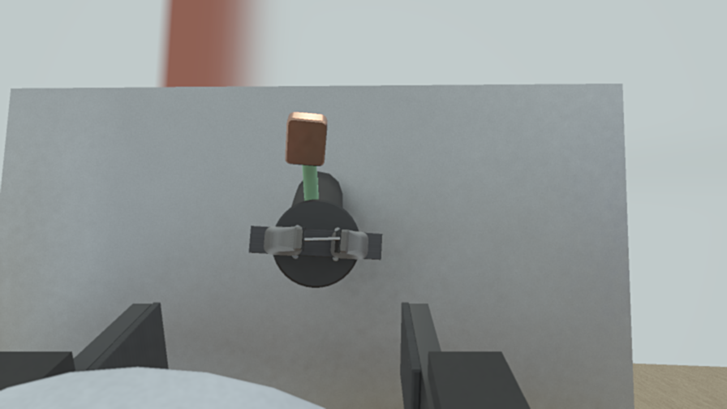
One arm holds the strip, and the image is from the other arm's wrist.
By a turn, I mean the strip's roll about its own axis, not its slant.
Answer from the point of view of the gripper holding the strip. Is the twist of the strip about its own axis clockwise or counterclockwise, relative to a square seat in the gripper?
clockwise
